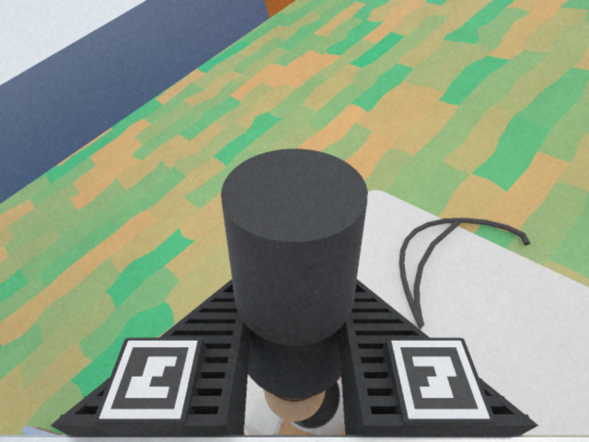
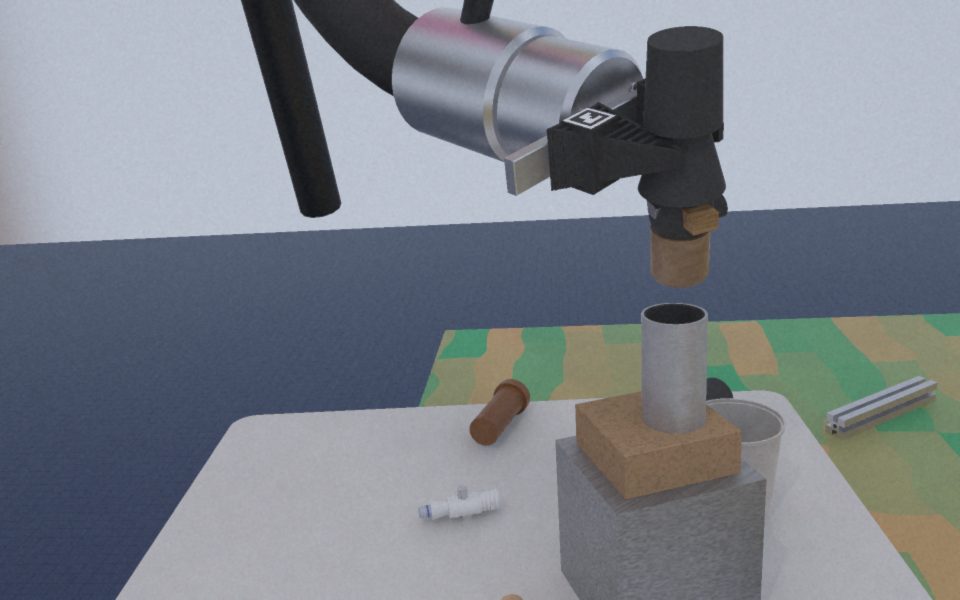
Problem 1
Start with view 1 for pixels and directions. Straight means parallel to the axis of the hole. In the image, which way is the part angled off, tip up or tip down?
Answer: Tip down
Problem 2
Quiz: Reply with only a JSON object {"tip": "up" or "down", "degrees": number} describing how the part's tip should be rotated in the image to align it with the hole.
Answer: {"tip": "up", "degrees": 10}
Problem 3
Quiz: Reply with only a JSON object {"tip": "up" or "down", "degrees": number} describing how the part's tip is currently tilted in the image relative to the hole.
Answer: {"tip": "down", "degrees": 10}
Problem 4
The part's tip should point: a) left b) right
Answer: b
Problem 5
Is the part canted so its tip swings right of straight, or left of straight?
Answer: Left
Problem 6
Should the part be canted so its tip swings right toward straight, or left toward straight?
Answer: Right
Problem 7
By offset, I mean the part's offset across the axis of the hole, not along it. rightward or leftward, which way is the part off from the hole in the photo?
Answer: leftward
